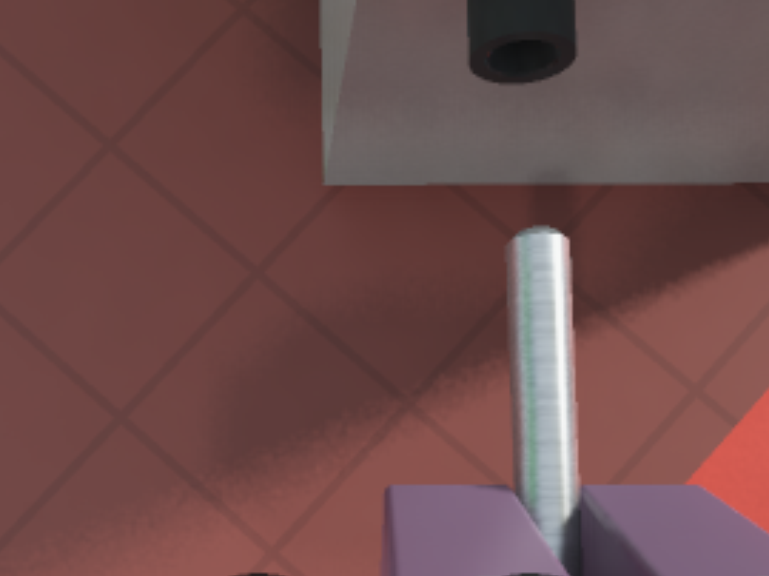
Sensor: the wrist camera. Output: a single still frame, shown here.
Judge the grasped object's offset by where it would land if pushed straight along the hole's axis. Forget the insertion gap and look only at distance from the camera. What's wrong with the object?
Too far from the camera.
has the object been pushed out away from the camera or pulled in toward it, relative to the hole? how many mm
pushed out away from the camera, 2.3 mm
